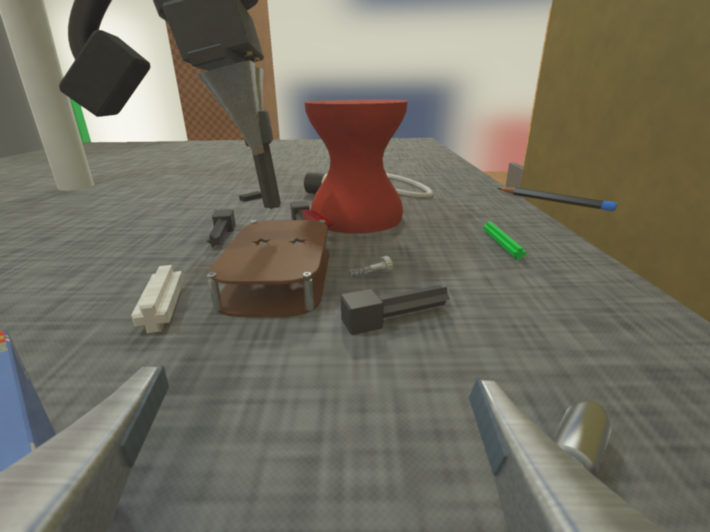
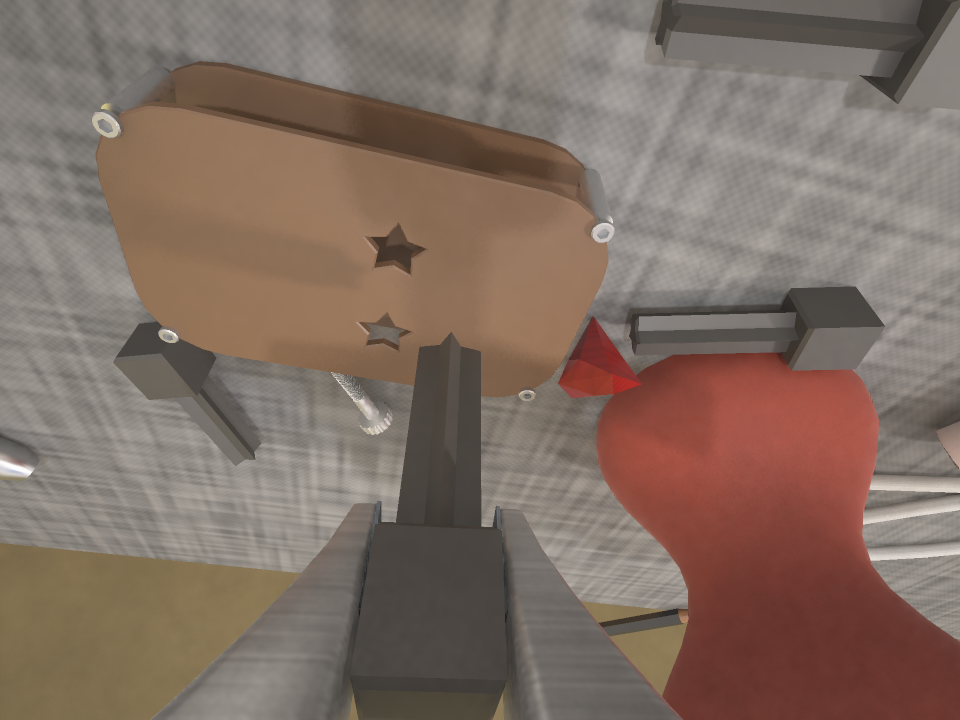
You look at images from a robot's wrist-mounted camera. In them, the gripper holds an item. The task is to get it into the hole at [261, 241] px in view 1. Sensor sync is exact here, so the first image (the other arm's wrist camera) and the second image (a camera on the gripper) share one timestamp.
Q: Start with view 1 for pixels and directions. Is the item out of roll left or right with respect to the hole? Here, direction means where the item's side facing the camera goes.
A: Right

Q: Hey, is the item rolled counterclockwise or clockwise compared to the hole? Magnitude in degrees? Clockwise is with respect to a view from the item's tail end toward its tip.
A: Counterclockwise, 7 degrees

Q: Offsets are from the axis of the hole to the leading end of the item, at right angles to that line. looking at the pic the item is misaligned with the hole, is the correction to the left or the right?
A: to the left

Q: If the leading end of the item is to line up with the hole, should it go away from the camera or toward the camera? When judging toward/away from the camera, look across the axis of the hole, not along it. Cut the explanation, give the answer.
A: Toward

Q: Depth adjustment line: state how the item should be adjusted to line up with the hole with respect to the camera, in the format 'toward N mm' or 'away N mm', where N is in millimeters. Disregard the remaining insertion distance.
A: toward 12.5 mm

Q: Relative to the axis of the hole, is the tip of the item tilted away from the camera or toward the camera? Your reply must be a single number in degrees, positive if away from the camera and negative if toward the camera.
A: -2

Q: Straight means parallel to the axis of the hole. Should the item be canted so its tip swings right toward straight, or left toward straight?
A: Left

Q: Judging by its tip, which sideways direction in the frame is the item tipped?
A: Right

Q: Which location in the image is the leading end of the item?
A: [273, 207]

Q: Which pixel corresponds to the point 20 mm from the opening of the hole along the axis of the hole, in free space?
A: [258, 214]

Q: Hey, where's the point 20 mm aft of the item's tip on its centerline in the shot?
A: [267, 179]

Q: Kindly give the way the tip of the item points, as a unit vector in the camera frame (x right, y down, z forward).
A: [0.11, 0.90, 0.42]

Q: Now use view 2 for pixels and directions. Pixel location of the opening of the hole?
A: [394, 252]

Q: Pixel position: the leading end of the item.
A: [449, 353]

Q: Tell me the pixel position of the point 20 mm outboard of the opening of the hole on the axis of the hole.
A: [380, 313]

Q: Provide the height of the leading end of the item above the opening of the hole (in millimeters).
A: 20.3 mm

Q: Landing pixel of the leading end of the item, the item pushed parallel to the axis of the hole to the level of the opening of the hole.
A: [455, 290]

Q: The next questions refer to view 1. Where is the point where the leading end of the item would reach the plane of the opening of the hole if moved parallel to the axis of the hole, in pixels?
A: [276, 234]
